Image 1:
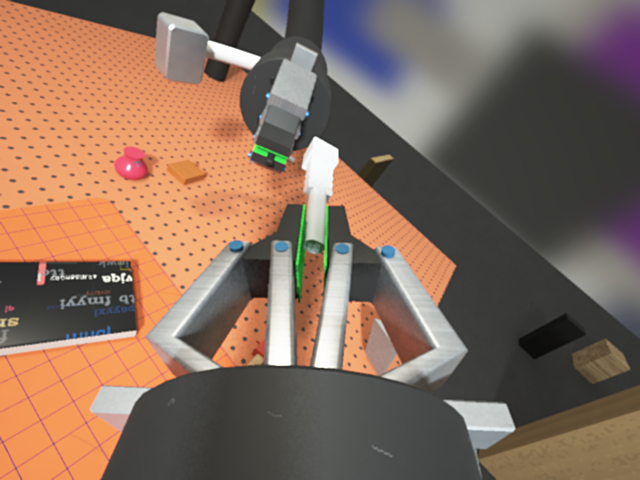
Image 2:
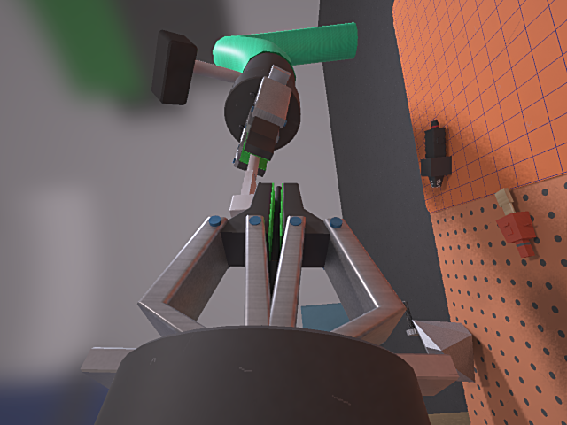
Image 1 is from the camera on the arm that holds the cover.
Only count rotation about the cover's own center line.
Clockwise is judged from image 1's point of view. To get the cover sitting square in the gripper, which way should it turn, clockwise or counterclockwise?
counterclockwise
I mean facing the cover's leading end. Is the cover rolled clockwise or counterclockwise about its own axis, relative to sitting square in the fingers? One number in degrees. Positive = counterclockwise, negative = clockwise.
29
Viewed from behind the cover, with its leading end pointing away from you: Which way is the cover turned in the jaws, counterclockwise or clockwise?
clockwise
